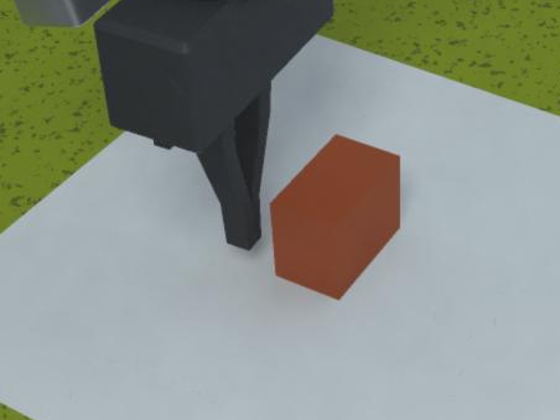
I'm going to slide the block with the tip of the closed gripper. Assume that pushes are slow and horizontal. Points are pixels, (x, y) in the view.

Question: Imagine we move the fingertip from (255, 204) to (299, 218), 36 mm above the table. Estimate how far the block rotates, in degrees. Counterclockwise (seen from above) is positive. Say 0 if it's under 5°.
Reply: 19
